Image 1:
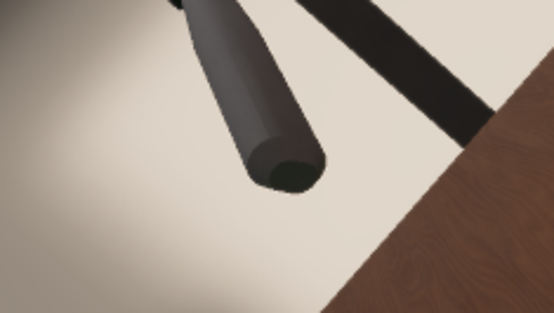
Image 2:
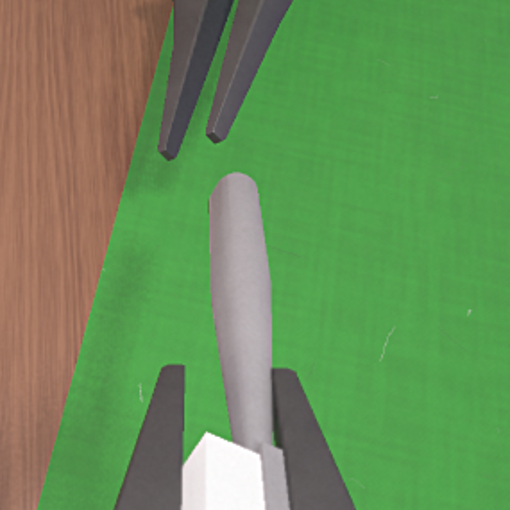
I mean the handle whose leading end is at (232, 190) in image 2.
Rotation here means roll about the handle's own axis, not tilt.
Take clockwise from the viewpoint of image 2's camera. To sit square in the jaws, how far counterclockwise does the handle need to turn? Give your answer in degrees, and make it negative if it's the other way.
26

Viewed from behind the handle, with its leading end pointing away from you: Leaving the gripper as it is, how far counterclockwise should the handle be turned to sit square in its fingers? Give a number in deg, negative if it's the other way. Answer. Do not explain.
26

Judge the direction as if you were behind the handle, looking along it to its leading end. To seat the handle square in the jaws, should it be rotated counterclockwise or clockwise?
counterclockwise
